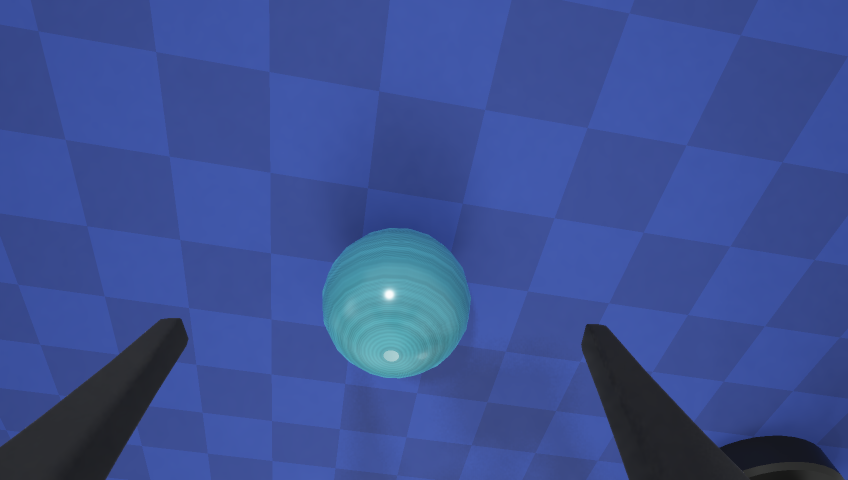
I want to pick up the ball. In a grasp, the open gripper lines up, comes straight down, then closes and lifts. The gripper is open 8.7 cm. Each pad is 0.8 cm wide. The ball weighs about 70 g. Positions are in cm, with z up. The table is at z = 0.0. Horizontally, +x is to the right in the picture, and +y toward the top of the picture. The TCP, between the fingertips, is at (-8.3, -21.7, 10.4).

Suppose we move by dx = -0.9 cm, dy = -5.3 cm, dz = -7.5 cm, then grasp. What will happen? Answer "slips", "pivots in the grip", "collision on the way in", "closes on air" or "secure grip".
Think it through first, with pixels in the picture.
Open fingertips: (280, 299) and (488, 302)
Their height above the table: 2.9 cm
Way in: clear.
The fingers overlap it by 3.2 cm from their tips.
Width at the pads: 5.9 cm
Once gripped, the pads press on it head-on.
Weight: about 70 g
Center of mass: (396, 301), 0.1 cm horizontally from the middle of where it's gripped
The pads can hold that.
Answer: secure grip
